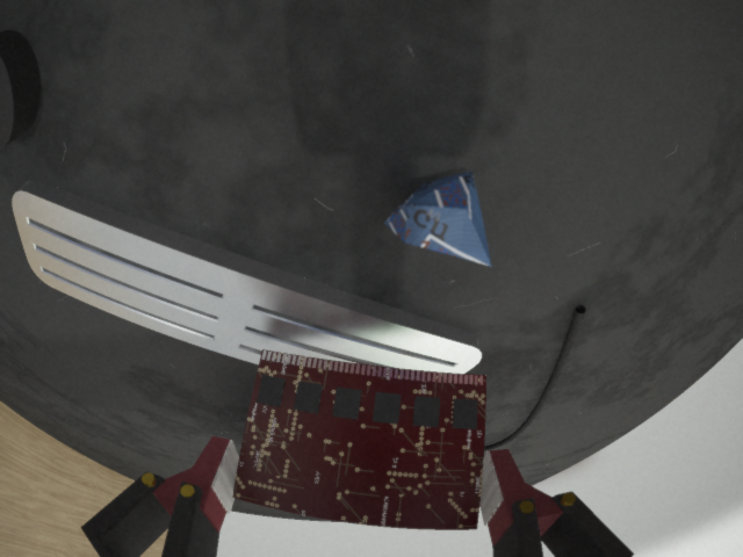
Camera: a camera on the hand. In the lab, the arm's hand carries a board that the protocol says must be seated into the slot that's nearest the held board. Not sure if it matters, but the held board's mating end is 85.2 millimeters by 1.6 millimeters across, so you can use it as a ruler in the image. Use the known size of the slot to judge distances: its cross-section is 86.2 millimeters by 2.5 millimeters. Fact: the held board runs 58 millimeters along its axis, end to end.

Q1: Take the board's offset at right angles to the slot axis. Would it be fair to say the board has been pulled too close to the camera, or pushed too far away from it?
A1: pushed

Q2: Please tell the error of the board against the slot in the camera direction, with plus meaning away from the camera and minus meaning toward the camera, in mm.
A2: +4 mm

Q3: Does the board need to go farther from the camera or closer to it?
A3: Closer to the camera, by 4 mm.

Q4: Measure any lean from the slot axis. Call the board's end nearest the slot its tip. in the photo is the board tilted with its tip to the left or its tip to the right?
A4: right

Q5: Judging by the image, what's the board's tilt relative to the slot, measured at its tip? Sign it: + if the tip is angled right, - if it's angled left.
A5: 8°

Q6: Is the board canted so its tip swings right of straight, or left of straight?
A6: Right

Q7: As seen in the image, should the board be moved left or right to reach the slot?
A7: Left

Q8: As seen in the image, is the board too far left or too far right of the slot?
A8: Too far right

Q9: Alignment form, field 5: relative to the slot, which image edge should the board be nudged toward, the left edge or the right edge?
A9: Left edge

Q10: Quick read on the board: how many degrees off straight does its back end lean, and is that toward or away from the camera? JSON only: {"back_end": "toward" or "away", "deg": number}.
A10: {"back_end": "away", "deg": 14}

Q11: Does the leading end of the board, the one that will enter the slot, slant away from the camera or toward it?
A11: toward
